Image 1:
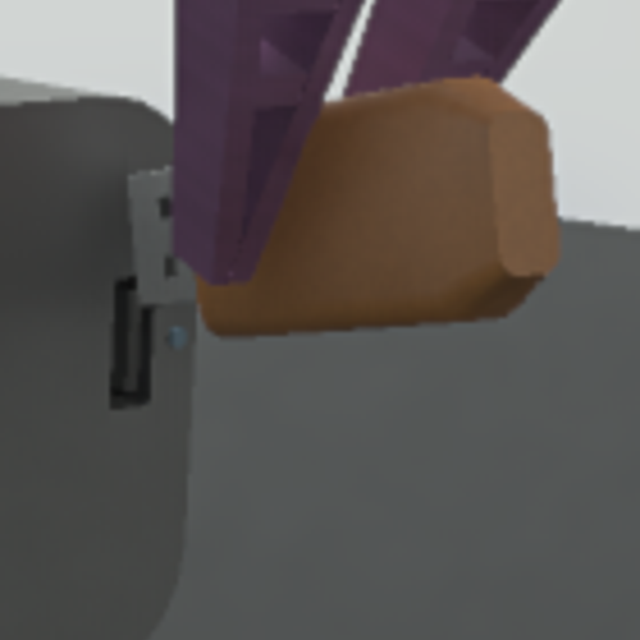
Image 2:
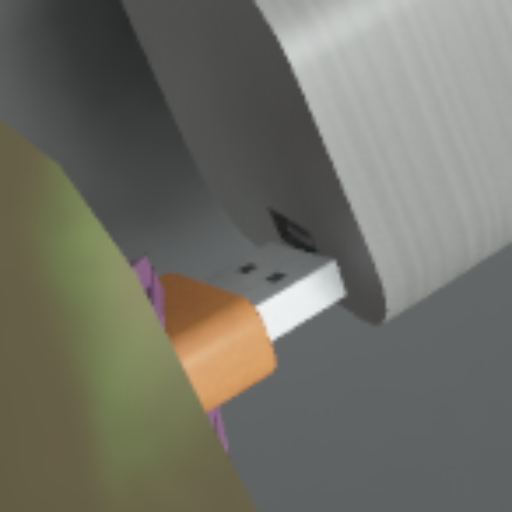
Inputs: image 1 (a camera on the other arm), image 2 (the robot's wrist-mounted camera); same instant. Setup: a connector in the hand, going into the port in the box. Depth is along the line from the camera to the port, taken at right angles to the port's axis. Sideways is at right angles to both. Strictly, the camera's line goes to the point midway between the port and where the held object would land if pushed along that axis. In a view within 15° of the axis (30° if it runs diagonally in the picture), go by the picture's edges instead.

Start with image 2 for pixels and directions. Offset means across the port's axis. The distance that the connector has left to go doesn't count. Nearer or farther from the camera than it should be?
nearer

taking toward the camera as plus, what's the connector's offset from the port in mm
+9.4 mm

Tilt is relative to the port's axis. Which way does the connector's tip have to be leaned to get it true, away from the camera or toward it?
Toward

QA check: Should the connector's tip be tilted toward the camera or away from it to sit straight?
The tip should be tilted 15° toward the camera.

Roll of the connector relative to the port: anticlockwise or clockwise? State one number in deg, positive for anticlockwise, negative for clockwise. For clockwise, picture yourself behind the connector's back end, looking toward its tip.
0

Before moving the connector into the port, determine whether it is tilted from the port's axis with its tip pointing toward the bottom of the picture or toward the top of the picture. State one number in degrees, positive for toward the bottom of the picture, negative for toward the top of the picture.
0

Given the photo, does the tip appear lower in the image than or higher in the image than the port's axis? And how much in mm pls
lower, 3.8 mm

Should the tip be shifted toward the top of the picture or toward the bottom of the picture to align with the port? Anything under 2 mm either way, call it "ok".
up
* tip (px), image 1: [152, 239]
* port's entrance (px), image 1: [132, 342]
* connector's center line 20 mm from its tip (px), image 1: [286, 222]
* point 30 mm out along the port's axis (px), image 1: [367, 404]
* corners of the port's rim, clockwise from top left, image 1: [115, 278], [156, 274], [149, 405], [108, 411]
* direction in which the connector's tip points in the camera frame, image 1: [-0.39, 0.01, 0.92]
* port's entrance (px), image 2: [294, 235]
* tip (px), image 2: [308, 267]
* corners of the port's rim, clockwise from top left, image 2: [266, 205], [309, 232], [325, 268], [281, 239]
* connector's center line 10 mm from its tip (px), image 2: [235, 310]
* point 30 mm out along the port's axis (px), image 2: [68, 363]
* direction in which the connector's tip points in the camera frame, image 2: [0.79, -0.34, 0.51]
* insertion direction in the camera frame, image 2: [0.86, -0.44, 0.28]
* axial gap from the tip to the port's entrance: 2.9 mm
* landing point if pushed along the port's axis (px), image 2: [330, 254]
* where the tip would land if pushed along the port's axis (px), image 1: [131, 234]

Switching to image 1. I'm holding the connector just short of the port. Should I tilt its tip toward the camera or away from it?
Toward the camera.

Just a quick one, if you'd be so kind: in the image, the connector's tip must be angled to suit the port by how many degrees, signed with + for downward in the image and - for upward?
-11°

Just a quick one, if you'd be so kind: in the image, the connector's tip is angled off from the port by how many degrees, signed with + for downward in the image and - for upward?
+11°
